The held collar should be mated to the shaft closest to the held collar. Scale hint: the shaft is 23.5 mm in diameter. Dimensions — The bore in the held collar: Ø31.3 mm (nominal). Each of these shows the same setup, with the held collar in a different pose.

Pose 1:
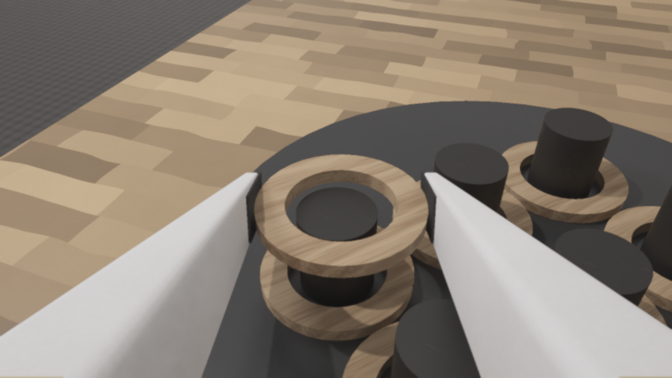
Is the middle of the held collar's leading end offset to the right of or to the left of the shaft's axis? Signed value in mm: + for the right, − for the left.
+1.2
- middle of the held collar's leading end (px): [341, 215]
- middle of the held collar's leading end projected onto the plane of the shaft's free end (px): [341, 215]
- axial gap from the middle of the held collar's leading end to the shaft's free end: 0.2 mm

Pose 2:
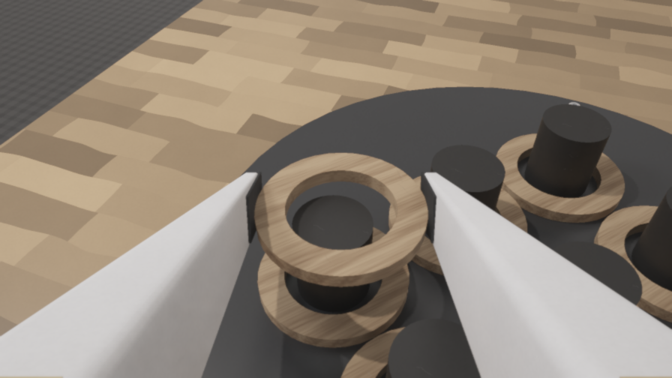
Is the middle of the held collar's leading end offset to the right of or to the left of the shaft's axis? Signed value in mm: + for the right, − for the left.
+2.4
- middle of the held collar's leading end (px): [341, 218]
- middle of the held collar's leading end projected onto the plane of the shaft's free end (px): [341, 224]
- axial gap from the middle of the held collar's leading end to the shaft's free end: 2.5 mm

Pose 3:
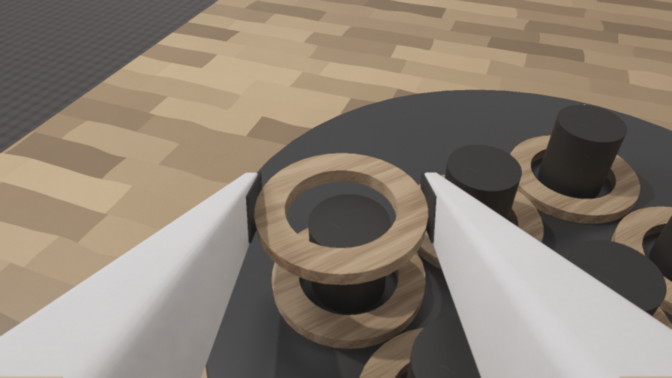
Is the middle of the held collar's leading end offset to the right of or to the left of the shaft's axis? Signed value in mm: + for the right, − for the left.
-2.3
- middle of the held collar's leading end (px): [341, 217]
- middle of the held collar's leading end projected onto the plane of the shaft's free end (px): [341, 220]
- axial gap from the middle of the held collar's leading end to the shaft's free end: 1.0 mm
